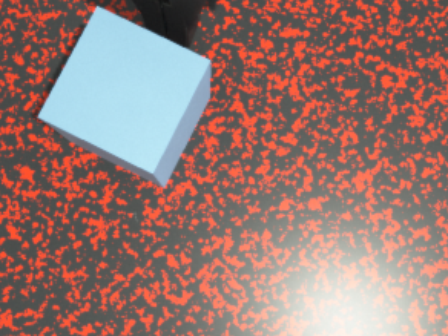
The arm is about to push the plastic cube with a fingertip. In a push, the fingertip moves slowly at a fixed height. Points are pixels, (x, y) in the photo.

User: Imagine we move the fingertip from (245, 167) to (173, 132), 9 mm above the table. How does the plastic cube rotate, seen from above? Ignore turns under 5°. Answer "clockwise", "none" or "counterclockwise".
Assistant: none
